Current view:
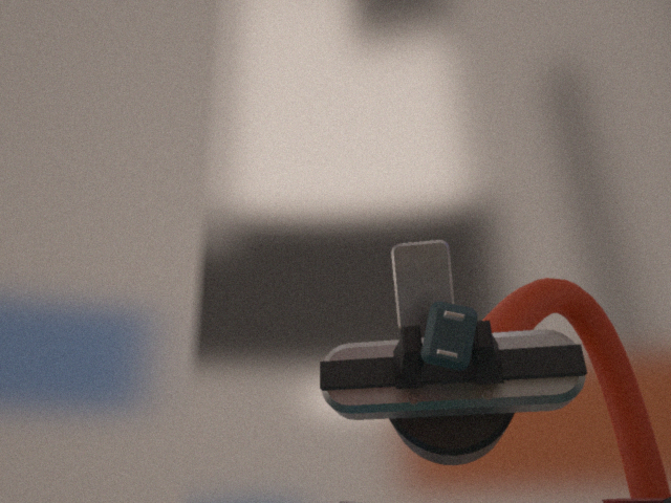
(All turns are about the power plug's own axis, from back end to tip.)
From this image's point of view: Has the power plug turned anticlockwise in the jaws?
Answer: No
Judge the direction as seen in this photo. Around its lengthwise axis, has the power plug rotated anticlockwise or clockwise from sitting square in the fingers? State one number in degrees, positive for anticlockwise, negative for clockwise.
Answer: -17
